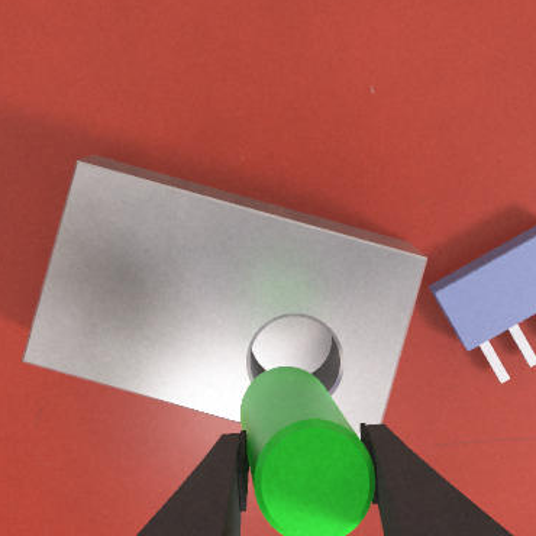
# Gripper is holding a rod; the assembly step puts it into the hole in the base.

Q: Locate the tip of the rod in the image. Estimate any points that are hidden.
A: (285,412)
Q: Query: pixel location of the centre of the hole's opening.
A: (295,362)
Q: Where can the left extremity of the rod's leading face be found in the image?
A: (244,412)
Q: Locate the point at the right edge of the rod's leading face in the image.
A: (326,412)
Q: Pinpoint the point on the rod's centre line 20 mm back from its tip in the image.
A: (295,436)
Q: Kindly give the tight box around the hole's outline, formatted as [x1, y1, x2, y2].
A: [250, 317, 340, 407]
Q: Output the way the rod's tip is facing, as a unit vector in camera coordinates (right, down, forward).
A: [-0.03, 0.09, 1.00]
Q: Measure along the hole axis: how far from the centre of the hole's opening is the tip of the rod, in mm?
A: Unclear from nearly end-on: probably 21 to 46 mm. A side view would settle it.
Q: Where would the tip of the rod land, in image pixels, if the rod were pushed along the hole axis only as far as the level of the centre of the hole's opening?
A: (280,369)
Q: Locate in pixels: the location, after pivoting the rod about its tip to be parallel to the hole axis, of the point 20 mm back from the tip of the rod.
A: (289,447)
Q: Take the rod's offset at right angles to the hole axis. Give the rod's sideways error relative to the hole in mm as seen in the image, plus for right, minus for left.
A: -3.2 mm
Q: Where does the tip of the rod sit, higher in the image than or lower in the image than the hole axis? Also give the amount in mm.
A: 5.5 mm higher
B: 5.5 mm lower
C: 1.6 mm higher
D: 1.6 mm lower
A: D
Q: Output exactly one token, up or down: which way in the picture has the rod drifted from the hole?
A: down
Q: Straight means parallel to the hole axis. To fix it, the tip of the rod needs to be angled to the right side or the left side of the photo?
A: It needs to be angled to the right side.
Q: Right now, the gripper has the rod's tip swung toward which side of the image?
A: Left
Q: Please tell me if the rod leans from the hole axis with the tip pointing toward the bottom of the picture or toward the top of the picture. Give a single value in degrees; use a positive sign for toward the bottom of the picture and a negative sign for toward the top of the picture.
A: 5
